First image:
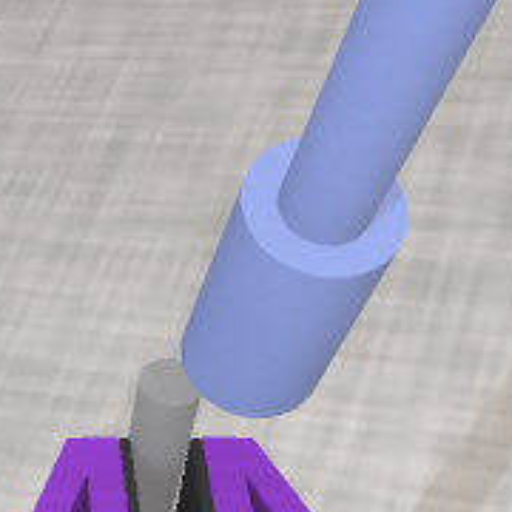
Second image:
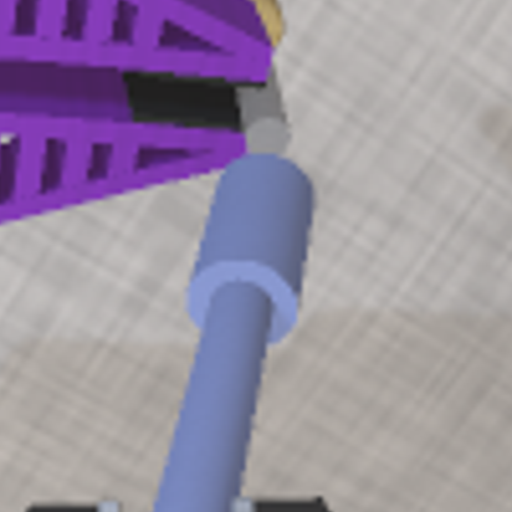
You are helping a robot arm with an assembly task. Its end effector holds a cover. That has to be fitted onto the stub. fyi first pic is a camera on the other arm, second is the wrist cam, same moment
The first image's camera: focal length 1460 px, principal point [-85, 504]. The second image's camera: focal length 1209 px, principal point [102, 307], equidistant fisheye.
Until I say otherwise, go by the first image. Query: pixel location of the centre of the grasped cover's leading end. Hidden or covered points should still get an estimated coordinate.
[250, 356]
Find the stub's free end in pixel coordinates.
[171, 382]
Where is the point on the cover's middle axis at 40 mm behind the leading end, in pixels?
[397, 58]
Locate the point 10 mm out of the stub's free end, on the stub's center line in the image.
[187, 306]
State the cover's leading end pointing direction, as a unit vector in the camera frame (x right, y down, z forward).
[-0.03, 0.40, 0.92]
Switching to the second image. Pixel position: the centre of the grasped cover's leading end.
[265, 194]
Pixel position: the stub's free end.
[268, 138]
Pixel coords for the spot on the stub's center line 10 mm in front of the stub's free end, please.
[276, 181]
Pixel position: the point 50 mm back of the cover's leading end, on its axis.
[204, 473]
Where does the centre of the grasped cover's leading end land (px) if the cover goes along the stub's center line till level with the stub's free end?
[264, 184]
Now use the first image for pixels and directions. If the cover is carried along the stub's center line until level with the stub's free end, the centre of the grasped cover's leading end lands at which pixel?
[245, 373]
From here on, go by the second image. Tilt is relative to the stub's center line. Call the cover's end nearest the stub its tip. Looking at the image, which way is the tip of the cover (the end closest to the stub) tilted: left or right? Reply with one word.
right
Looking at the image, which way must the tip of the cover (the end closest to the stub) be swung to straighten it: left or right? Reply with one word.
left
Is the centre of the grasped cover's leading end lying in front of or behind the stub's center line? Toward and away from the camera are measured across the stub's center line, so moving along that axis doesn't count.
behind
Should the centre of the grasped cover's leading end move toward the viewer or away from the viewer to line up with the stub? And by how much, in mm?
toward, 6.9 mm
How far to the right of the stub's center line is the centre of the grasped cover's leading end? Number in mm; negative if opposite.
-1.7
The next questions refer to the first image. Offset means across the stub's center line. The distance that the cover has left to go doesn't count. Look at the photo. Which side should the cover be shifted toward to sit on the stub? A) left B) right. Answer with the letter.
A
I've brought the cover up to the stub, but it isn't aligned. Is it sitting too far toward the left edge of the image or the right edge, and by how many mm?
The right edge, 6.4 mm
